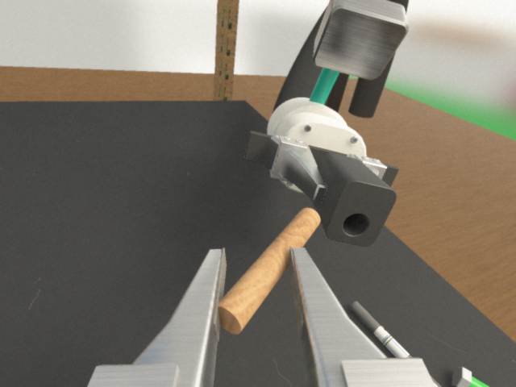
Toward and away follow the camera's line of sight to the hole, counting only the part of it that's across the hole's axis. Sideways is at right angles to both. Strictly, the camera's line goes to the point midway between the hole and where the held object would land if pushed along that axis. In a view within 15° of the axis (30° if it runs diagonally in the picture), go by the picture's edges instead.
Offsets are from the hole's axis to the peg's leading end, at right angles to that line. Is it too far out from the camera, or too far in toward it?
Too far in toward the camera, 16.8 mm.
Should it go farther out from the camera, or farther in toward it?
Farther out from the camera, 16.8 mm.
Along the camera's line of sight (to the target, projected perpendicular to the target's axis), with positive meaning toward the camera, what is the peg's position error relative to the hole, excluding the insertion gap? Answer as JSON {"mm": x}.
{"mm": 16.8}
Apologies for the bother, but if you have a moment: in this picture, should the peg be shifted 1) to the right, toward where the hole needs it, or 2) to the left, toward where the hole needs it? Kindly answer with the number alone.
1
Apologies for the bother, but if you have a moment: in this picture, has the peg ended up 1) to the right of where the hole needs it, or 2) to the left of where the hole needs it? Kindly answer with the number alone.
2
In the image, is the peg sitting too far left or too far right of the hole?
Left
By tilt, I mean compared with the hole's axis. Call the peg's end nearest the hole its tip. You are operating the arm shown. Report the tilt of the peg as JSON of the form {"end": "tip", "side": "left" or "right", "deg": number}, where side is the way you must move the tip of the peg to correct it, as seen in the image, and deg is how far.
{"end": "tip", "side": "left", "deg": 31}
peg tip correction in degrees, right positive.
-31
